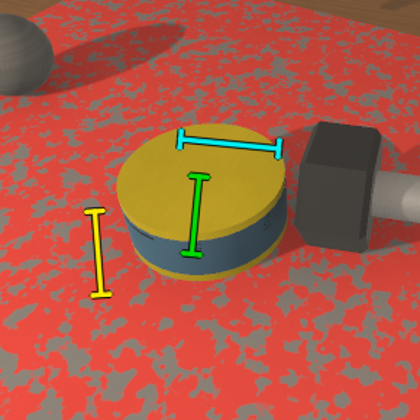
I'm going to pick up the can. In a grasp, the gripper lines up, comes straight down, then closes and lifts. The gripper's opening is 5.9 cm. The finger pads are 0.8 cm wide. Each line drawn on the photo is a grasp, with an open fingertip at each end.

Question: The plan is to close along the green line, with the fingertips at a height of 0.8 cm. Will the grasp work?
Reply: No.
